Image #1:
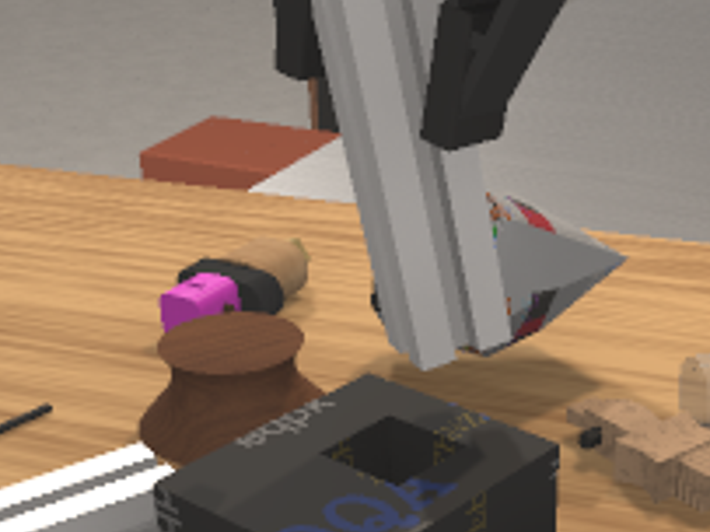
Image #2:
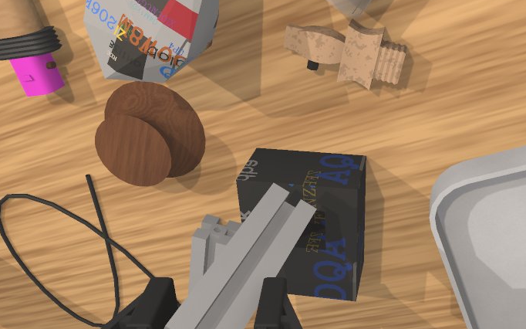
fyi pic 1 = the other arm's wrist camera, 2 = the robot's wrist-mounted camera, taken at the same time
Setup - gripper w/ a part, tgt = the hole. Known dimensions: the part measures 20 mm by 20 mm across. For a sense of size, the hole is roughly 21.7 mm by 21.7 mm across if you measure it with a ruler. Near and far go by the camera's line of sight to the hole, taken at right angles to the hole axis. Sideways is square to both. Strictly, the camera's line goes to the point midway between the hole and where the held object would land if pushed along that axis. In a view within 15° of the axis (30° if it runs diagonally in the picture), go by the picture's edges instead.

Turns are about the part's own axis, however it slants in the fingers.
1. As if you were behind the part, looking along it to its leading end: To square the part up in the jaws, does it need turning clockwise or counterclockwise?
Counterclockwise

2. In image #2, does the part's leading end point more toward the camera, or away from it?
Away
